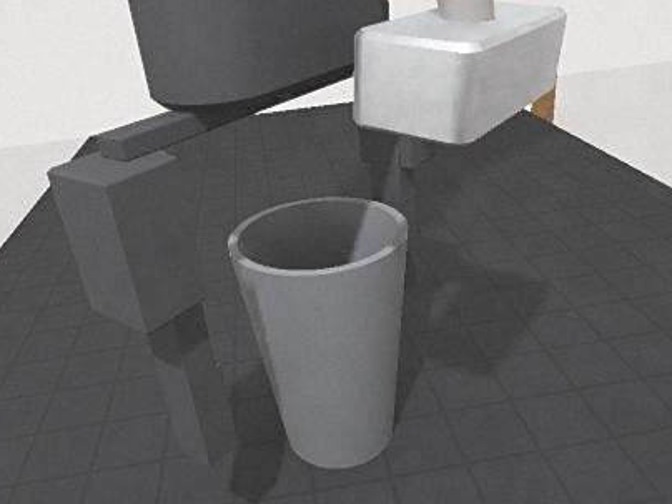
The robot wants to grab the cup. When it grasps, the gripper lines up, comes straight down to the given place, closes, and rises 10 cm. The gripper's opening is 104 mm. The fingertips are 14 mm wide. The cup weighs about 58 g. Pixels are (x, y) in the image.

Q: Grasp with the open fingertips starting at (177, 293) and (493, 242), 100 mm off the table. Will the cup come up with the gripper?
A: No
